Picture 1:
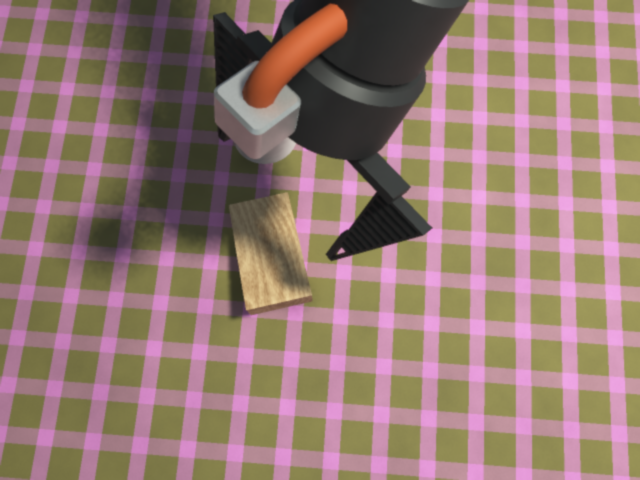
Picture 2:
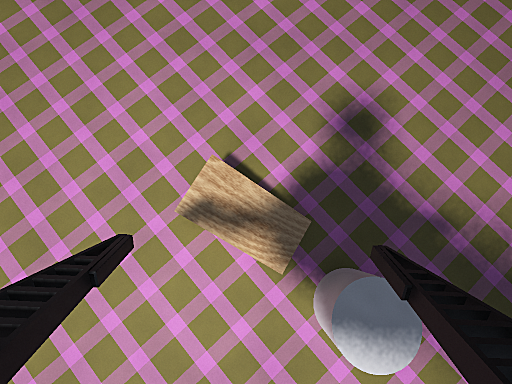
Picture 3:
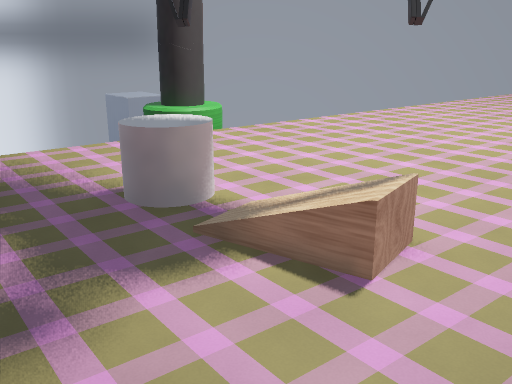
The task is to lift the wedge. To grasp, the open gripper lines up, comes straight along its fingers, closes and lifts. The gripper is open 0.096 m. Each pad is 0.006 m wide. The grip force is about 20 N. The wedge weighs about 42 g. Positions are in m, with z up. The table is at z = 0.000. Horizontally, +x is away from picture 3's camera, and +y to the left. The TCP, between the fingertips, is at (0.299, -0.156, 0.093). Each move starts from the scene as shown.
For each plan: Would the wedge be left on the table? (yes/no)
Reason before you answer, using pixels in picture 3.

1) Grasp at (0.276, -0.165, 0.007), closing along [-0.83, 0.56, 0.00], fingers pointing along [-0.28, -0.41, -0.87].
Open fingertips: (254, 262) and (359, 197)
Their height above the table: 0.007 m
Way in: clear.
The fingers overlap it by 0.013 m from their tips.
Width at the pads: 0.046 m
Once gripped, the pads press on it head-on.
Weight: about 42 g
Center of mass: (324, 219)
The pads can hold that.
Answer: no

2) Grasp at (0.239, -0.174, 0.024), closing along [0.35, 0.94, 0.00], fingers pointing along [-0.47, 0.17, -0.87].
Open fingertips: (232, 201) and (503, 231)
Their height above the table: 0.024 m
Way in: clear.
The fingers overlap it by 0.009 m from their tips.
They meet a corner or a slope.
That's too steep for friction to hold.
Answer: yes

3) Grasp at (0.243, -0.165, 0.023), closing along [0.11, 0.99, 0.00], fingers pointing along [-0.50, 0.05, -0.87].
Open fingertips: (201, 212) and (466, 221)
Their height above the table: 0.023 m
Way in: clear.
The fingers overlap it by 0.011 m from their tips.
They meet a corner or a slope.
That's too steep for friction to hold.
Answer: yes
